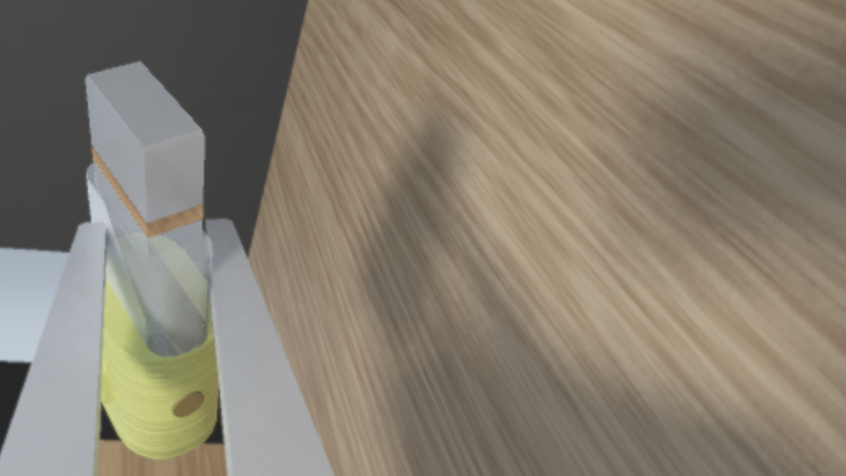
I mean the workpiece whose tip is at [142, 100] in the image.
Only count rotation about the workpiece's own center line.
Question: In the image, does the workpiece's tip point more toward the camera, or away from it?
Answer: toward
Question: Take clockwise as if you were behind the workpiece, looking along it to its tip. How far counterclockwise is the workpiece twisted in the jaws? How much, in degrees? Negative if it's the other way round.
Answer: -24.6
